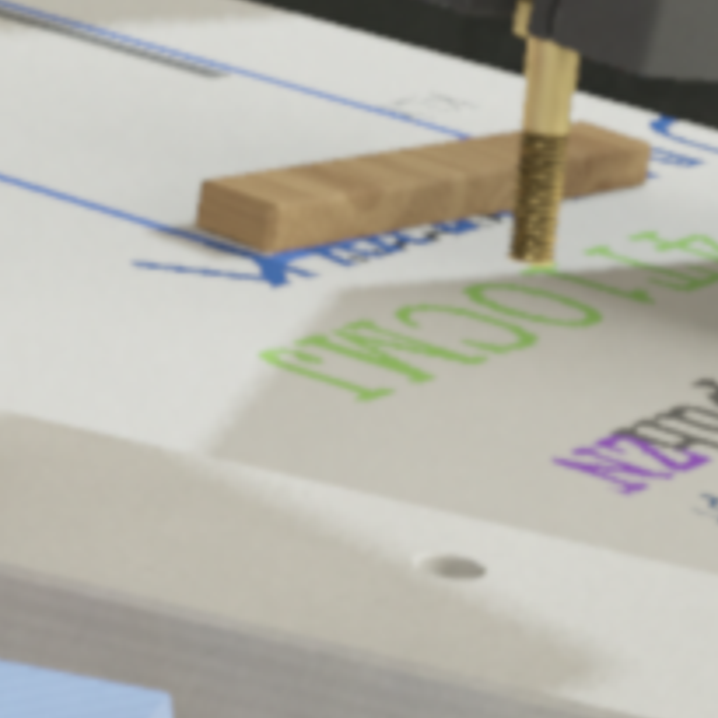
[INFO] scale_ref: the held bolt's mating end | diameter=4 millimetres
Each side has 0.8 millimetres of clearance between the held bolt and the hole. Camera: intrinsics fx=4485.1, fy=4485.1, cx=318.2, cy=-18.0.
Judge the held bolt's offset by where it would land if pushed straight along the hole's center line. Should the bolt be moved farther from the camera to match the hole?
No
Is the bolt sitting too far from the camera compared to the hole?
Yes
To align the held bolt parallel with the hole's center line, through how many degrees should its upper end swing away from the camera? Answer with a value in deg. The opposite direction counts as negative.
-2.2
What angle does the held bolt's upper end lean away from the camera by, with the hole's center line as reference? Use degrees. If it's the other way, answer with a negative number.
2.2
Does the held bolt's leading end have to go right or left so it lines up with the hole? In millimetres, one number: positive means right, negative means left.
-2.5
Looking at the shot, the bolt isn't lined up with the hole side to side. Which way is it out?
Right
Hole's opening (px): (449, 566)
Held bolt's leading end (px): (530, 260)
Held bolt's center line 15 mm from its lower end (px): (550, 73)
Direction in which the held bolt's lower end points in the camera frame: [-0.10, 0.98, 0.16]
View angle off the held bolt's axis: 77.5°
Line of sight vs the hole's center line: 71.3°
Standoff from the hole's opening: 24.9 mm
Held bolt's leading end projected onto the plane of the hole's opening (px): (481, 559)
